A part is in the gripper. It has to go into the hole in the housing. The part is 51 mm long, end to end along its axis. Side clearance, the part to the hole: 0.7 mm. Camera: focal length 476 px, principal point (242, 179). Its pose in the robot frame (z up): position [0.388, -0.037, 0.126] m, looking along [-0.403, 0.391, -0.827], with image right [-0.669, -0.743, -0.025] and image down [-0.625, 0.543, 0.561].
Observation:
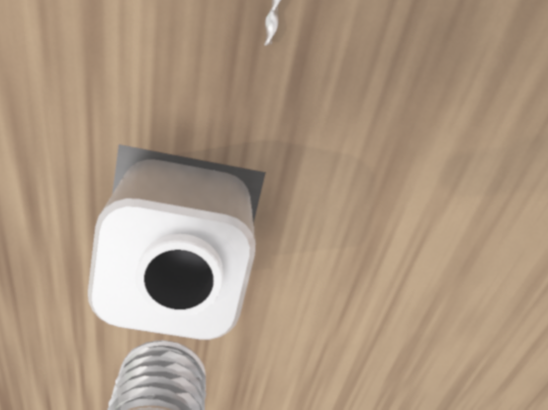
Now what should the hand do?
It's lined up and straight, so guide it straight in.

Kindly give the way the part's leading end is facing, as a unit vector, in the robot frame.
[-0.15, 0.21, -0.97]

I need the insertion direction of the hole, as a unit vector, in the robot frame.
[-0.15, 0.20, -0.97]

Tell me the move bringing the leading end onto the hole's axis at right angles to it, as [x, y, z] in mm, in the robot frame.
[0.5, -0.2, -0.1]

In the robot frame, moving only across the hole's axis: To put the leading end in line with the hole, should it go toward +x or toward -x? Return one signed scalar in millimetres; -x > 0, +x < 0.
-0.5
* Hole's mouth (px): (178, 280)
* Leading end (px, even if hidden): (163, 373)
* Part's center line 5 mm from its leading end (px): (160, 392)
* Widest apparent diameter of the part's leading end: 79 px
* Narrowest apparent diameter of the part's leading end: 63 px
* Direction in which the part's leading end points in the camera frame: [-0.03, -0.34, 0.94]
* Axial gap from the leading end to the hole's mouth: 32.8 mm
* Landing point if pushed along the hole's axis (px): (179, 282)
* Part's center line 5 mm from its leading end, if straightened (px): (160, 392)
